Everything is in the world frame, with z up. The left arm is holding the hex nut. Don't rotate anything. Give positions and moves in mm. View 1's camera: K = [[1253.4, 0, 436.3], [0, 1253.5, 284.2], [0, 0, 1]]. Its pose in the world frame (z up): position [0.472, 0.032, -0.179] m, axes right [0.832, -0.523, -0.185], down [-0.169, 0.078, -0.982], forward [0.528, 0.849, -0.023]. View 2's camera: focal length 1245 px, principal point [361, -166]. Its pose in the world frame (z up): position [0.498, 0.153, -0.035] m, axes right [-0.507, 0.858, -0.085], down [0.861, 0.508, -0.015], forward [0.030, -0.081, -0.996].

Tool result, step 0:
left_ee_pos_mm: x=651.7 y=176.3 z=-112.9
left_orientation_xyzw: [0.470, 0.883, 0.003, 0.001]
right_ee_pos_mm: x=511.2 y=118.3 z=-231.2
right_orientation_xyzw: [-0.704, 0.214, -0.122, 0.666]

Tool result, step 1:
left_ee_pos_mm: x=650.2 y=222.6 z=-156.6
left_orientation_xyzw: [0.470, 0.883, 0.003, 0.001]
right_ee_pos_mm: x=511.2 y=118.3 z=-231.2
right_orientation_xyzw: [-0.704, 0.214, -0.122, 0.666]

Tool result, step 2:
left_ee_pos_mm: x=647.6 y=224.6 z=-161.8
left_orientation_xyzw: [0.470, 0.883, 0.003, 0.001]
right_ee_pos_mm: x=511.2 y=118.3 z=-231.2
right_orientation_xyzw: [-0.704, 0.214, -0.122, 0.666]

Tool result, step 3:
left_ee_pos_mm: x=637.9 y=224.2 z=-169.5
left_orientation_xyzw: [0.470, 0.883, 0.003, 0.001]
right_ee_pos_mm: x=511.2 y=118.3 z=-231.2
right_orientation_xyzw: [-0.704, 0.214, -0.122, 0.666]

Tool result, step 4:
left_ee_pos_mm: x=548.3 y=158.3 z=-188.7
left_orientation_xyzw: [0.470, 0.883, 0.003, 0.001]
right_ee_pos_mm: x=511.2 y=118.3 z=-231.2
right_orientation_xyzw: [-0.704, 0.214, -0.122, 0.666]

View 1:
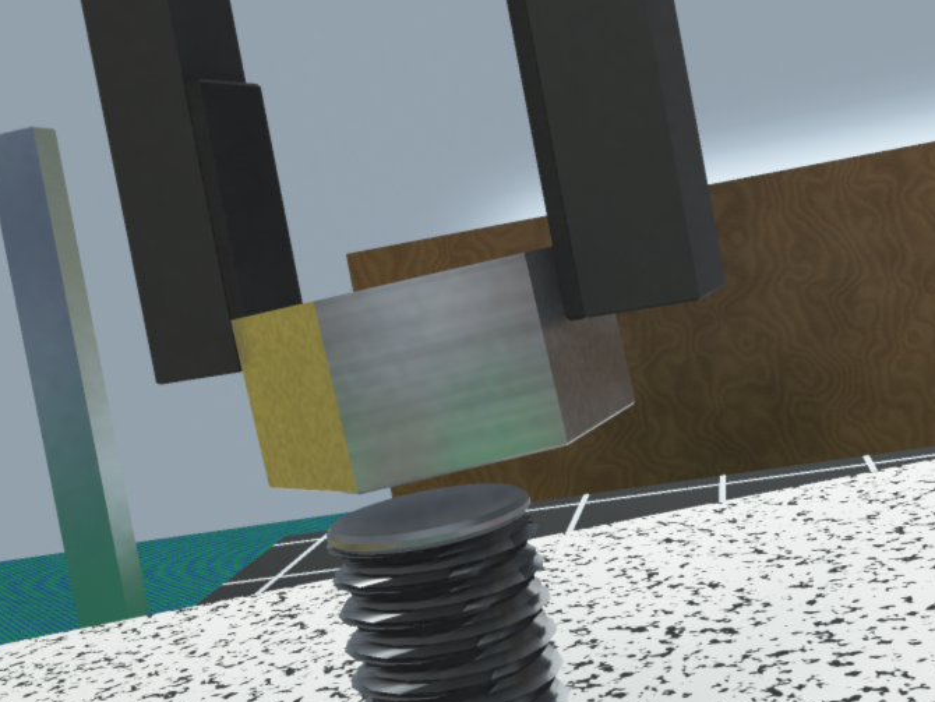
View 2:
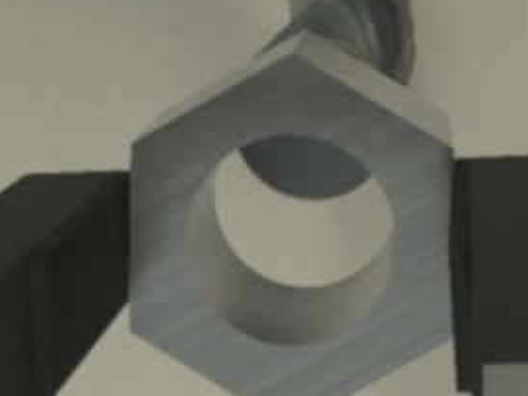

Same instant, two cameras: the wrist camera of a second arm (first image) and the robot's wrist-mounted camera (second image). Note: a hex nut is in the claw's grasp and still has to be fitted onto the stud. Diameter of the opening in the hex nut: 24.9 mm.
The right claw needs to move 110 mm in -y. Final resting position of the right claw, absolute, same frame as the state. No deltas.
x=511.2 y=8.3 z=-231.2
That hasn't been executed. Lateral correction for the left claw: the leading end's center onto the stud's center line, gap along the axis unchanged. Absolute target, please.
x=540.5 y=153.8 z=-188.7
